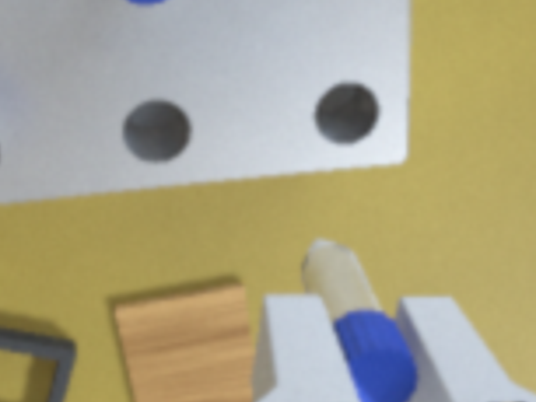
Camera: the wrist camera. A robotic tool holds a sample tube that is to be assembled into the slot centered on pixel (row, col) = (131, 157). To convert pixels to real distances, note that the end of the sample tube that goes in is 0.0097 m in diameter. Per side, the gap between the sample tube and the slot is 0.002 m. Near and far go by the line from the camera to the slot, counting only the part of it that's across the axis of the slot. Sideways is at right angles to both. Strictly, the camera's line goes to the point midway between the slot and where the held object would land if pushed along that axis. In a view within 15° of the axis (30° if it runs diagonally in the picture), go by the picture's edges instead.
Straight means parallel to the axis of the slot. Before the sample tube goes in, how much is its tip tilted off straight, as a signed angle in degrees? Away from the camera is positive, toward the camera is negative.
+2°

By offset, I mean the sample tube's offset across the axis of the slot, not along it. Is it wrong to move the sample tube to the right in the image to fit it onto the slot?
Yes

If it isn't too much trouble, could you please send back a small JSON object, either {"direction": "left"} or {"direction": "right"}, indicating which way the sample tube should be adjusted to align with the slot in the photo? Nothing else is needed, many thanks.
{"direction": "left"}

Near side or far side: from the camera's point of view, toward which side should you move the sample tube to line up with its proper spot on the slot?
Near side

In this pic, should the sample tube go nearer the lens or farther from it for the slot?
Nearer

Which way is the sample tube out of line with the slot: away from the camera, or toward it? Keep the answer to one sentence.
It is out of line away from the camera.
